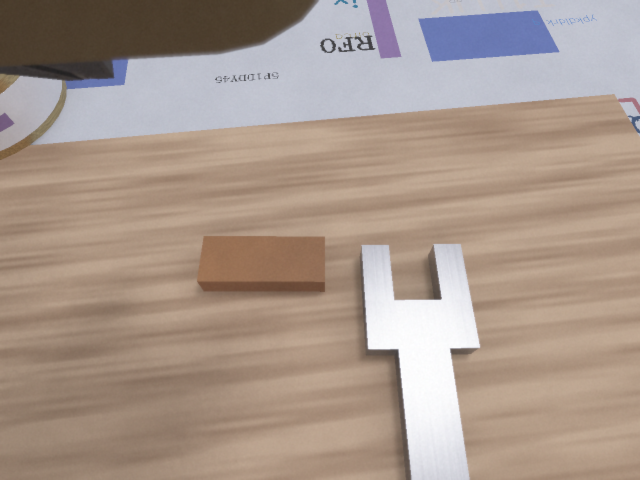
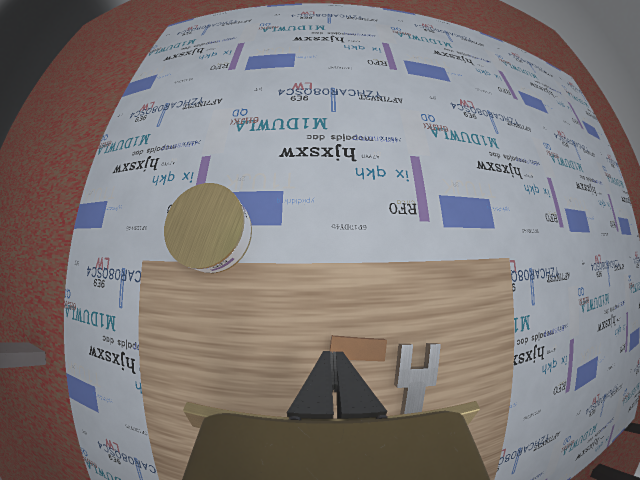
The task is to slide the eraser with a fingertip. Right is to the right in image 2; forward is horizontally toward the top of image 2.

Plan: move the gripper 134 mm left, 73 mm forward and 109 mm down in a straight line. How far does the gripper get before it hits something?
About 145 mm
